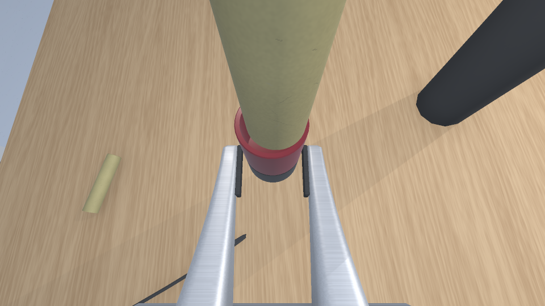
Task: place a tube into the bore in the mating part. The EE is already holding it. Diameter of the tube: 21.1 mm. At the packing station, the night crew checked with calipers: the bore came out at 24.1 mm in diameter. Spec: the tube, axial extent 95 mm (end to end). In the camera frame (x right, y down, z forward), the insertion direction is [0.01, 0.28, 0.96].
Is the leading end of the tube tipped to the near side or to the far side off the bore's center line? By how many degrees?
0°
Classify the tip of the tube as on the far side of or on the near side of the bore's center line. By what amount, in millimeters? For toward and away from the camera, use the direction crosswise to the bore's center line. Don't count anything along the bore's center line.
near side, 1.6 mm
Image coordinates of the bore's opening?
(271, 122)
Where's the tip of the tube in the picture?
(275, 121)
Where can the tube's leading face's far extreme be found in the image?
(275, 95)
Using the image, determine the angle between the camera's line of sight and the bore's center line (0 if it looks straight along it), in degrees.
26°
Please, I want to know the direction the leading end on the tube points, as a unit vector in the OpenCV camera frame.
[0.01, 0.28, 0.96]
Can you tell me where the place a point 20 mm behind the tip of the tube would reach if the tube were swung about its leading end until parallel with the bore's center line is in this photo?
(276, 88)
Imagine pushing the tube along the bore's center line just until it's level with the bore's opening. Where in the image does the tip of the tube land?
(275, 126)
